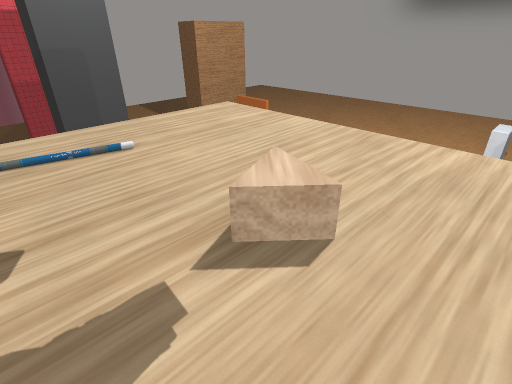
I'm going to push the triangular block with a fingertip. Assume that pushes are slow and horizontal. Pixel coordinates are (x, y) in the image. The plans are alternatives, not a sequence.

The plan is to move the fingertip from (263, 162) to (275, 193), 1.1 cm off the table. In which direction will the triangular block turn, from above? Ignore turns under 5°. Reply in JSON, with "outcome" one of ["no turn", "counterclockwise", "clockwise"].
{"outcome": "clockwise"}

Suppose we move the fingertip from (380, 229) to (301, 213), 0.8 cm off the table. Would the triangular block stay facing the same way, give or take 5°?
No

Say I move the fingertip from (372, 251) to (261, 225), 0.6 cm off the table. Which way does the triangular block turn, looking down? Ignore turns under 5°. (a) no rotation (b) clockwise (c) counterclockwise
b

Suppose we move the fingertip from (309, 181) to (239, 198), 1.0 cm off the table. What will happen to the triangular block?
It slides, and turns counterclockwise by about 70° (seen from above).

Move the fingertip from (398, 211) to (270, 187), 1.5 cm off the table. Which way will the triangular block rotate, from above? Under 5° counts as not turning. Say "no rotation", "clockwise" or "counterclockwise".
counterclockwise

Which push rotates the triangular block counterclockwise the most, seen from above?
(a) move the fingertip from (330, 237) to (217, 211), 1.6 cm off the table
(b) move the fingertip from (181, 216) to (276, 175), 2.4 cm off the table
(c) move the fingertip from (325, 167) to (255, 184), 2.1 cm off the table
(c)

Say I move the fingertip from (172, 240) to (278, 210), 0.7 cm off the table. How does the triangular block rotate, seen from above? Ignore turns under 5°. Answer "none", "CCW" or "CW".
CCW

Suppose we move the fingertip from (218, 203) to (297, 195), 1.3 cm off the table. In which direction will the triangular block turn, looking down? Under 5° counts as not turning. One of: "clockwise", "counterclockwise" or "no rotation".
clockwise
